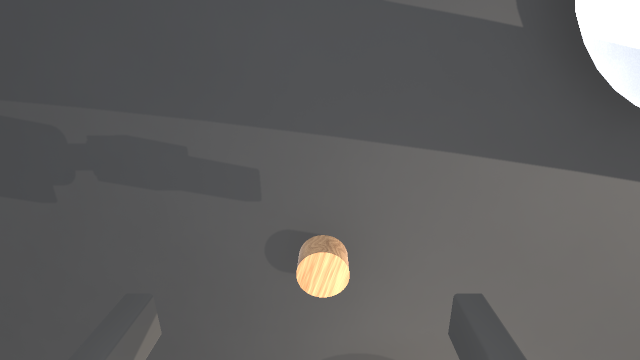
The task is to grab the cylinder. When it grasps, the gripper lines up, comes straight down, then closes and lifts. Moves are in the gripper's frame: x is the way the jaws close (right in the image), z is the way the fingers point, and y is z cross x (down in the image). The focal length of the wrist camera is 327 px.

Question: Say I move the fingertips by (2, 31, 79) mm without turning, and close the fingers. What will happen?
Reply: It's held firmly, and lifts cleanly.

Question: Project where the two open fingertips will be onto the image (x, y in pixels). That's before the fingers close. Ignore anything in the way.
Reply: (231, 263) and (403, 262)

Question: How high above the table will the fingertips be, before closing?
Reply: 7 mm
